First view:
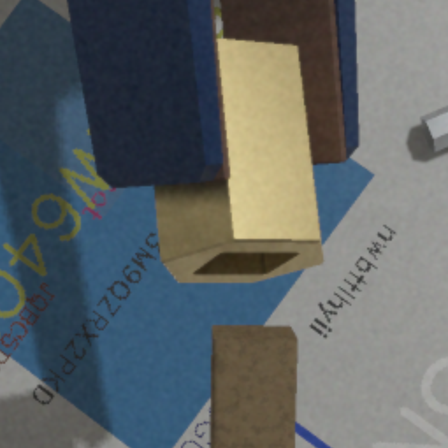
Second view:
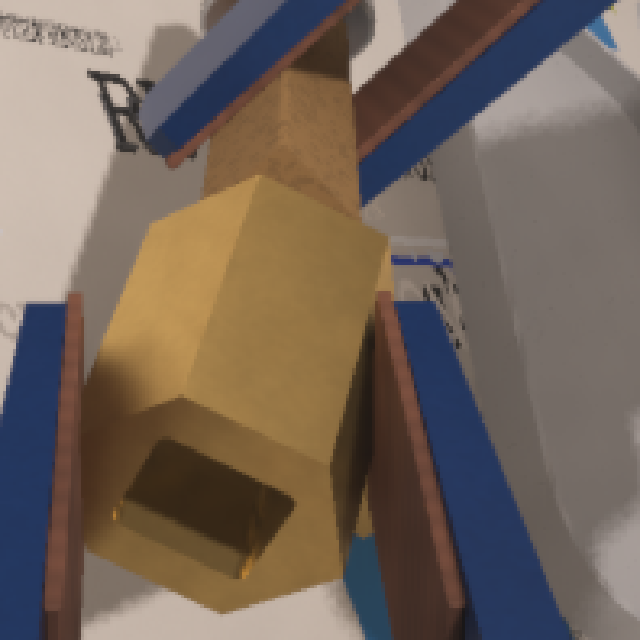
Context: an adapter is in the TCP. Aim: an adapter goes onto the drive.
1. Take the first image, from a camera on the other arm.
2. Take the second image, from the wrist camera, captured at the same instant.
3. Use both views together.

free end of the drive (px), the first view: x=253, y=332
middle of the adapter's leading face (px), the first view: x=245, y=263
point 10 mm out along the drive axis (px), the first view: x=255, y=246
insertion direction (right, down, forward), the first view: [-0.01, 0.98, 0.19]
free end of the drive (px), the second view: x=279, y=224
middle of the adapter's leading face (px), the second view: x=276, y=281
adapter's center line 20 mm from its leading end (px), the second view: x=214, y=474
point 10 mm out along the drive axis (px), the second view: x=277, y=272
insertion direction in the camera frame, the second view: [0.07, -0.31, 0.95]
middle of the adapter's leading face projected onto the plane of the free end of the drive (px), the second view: x=277, y=242
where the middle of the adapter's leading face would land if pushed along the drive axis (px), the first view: x=243, y=330
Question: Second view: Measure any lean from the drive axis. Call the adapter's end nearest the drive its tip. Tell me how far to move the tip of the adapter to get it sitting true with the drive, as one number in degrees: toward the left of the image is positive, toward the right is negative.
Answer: 10.5°
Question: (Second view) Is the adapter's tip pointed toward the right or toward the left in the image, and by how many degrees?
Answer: Toward the right, 10.5°
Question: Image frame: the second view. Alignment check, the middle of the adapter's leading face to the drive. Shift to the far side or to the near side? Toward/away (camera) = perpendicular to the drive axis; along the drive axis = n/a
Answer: near side
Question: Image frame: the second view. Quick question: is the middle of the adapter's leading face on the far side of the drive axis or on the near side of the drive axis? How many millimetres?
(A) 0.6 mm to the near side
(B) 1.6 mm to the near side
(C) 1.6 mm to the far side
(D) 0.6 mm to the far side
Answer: C
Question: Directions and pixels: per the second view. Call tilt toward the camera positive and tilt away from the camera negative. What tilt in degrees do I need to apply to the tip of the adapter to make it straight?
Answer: -19.2°
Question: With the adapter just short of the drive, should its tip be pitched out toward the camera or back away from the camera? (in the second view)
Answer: Back away from the camera
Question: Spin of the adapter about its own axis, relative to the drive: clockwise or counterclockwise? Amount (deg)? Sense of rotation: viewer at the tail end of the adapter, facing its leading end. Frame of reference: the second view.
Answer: counterclockwise, 21.3°
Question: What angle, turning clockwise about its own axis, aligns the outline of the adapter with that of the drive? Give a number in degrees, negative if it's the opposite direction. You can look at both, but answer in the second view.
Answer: 21.3
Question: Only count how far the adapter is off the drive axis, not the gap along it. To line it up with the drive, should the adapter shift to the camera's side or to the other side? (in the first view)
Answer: the camera's side
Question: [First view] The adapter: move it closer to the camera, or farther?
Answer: Closer
